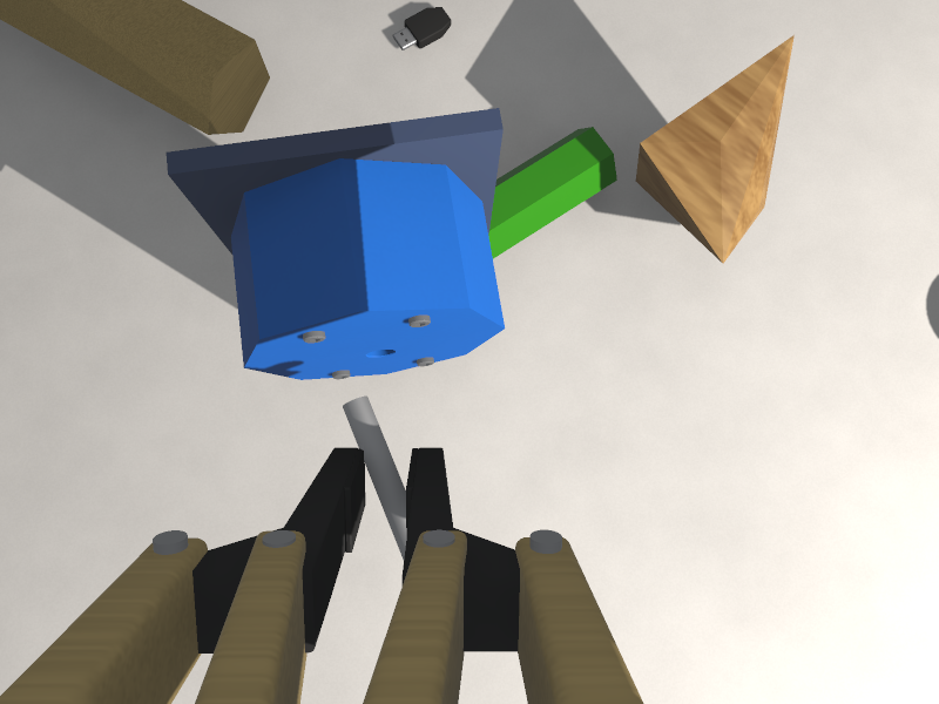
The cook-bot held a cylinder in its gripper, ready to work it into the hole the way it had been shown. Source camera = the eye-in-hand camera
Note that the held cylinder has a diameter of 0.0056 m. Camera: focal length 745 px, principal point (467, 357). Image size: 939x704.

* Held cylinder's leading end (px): (355, 401)
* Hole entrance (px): (380, 353)
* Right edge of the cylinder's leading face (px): (367, 396)
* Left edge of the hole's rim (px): (366, 355)
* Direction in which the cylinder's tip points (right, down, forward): [-0.39, -0.90, 0.19]
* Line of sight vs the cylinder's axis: 79°
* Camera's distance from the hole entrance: 16.9 cm
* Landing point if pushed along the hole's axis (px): (347, 346)
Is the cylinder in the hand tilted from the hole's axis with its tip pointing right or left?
Left
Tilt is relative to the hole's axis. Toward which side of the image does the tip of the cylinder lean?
Left
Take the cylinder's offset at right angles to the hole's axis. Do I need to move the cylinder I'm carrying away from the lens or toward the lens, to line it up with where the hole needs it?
I need to move it away from the lens.
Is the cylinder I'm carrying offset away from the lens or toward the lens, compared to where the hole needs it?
It's offset toward the lens.
